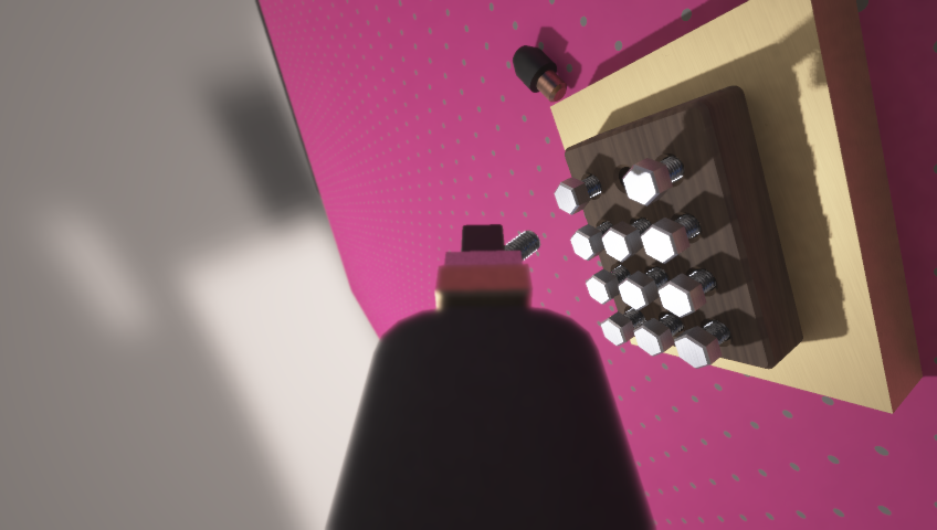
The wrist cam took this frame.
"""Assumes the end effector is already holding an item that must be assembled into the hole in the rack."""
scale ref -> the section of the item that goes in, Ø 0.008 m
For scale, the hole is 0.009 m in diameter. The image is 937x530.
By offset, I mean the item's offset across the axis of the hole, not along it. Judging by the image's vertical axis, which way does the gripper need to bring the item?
Up
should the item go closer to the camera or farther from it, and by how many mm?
closer to the camera, 3.9 mm
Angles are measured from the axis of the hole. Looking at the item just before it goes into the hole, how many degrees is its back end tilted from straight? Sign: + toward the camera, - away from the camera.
+6.9°
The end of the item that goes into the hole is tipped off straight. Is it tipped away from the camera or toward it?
away
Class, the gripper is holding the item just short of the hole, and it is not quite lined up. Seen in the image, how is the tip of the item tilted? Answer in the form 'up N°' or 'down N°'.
up 6.7°
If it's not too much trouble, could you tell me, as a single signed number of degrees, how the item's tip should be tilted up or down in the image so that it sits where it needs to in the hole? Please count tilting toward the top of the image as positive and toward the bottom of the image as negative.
-6.7°
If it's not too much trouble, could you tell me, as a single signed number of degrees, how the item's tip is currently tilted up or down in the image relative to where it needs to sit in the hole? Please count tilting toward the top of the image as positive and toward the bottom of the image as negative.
+6.7°
